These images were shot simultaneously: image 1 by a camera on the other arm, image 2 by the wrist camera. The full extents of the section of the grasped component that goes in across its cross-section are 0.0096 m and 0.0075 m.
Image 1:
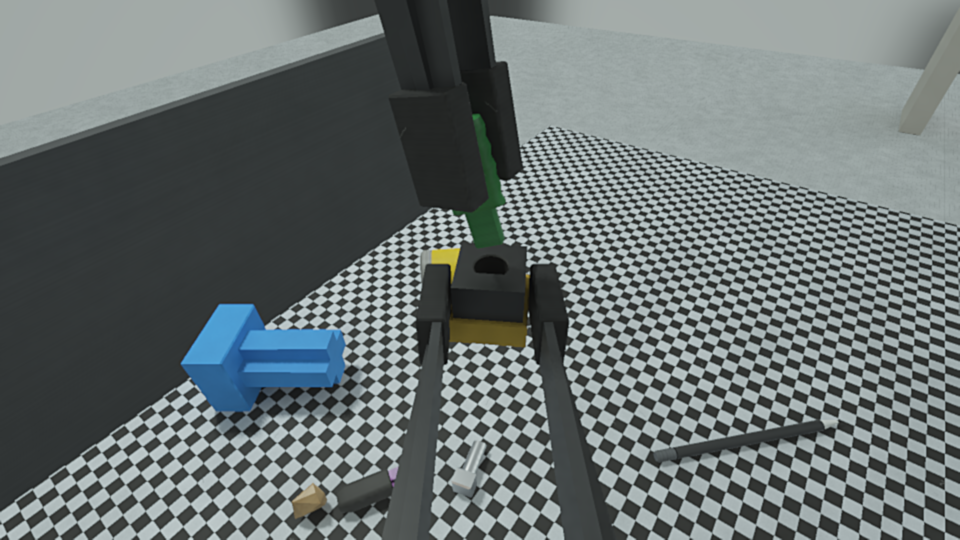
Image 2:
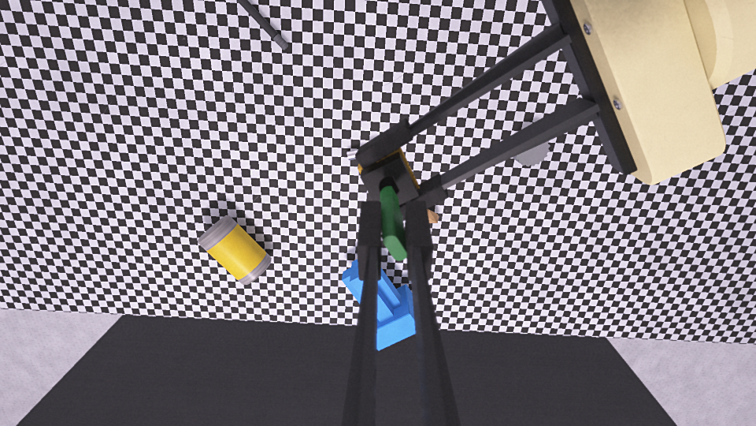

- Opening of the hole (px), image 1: (491, 265)
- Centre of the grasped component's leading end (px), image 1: (490, 242)
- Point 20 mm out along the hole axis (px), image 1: (491, 213)
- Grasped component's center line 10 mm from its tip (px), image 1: (481, 213)
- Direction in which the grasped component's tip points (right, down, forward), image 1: [0.28, 0.80, 0.53]
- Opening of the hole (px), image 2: (389, 186)
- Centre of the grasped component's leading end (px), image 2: (389, 193)
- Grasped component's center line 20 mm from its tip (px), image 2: (392, 220)
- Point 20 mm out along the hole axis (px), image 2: (391, 200)
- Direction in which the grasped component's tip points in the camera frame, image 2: [-0.03, -0.63, 0.78]
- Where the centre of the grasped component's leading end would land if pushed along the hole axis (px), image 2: (389, 187)
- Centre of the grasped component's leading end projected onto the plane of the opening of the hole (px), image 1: (490, 264)
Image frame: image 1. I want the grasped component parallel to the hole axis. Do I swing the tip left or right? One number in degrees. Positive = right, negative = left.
-15
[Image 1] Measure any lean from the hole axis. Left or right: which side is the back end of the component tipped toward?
Left
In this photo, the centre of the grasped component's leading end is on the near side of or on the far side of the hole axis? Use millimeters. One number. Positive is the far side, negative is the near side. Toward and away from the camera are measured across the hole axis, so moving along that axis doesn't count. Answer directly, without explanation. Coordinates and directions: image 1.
+0.6
